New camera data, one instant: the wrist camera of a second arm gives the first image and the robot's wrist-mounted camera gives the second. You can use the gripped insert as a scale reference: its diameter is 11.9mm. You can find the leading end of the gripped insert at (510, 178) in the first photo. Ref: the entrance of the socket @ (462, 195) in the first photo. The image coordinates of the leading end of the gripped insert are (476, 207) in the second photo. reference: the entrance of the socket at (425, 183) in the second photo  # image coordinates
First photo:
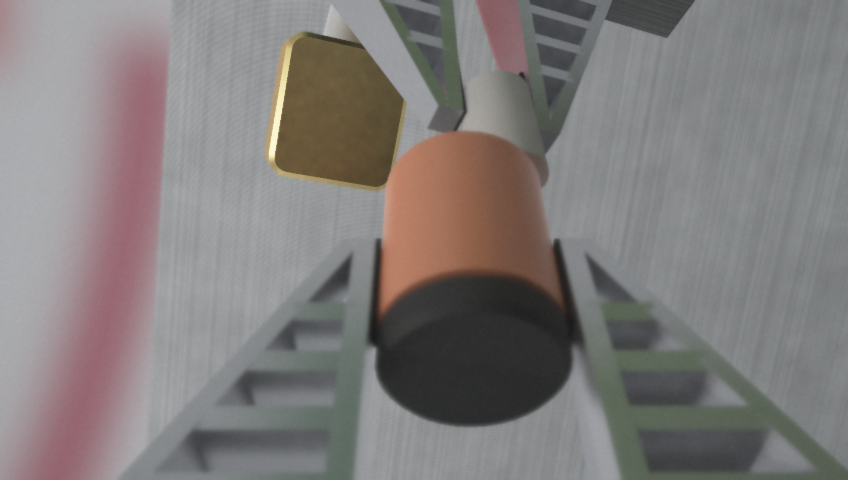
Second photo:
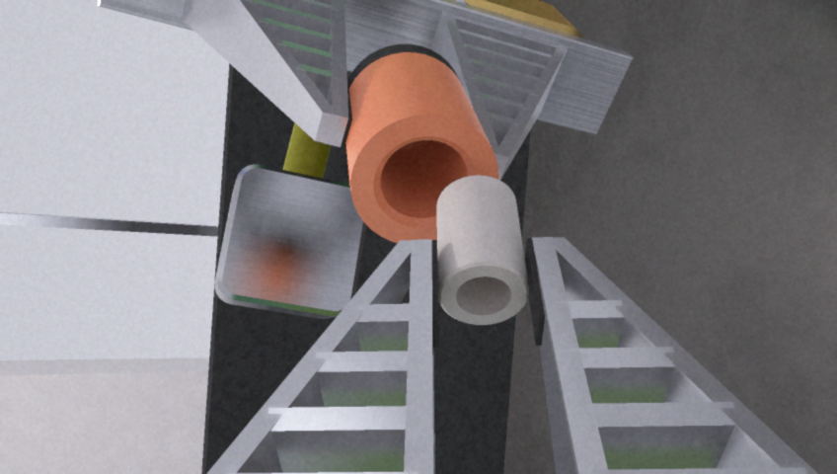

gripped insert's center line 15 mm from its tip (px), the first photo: (496, 110)
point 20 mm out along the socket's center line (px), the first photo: (458, 121)
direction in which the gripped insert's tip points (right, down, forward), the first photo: [0.08, 0.79, -0.61]
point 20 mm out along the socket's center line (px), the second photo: (445, 258)
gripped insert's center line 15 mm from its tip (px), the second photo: (482, 278)
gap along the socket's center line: 4.6 mm
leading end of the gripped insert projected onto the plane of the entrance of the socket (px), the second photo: (470, 192)
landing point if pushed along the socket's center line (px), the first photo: (512, 197)
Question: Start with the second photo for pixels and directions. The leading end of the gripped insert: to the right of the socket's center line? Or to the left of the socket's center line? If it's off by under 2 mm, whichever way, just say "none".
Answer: right
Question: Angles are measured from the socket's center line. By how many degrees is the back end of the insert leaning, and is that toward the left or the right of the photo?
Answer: 10°, toward the left.
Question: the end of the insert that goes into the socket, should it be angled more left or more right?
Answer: left
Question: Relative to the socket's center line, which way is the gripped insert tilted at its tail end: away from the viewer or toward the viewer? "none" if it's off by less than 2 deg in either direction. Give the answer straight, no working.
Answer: away
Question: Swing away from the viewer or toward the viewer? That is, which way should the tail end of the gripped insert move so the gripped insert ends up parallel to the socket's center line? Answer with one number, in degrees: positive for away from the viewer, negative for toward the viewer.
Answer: -6
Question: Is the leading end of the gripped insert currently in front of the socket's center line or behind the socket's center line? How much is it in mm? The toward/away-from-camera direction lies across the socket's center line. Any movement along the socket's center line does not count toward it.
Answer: behind, 4.0 mm
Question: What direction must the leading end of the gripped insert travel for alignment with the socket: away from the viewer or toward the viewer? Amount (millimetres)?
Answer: toward, 4.0 mm
